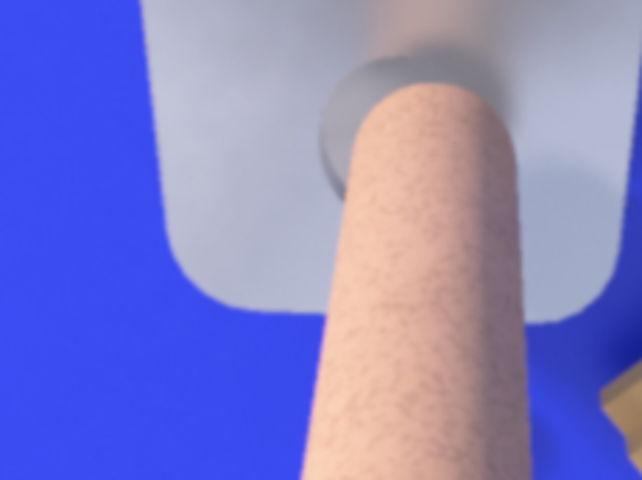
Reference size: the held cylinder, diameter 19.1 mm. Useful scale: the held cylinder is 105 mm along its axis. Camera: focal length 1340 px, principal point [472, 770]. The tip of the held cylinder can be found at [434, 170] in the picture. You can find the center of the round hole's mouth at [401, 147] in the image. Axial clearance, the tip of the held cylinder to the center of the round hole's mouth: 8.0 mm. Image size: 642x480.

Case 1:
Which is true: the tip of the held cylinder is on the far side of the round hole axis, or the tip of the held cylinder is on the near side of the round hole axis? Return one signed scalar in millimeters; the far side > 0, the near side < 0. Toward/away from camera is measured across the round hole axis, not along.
-0.6

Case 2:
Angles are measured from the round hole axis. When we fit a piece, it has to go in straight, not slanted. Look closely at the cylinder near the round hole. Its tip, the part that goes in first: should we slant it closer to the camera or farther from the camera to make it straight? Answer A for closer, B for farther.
B

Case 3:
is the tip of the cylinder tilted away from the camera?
no

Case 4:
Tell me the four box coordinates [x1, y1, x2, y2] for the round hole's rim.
[318, 56, 484, 230]

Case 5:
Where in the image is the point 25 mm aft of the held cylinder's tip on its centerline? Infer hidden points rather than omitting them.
[429, 272]

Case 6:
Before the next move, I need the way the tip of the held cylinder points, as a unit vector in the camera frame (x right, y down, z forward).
[0.00, -0.73, 0.69]

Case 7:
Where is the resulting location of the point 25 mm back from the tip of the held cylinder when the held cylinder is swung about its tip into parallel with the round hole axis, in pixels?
[428, 257]
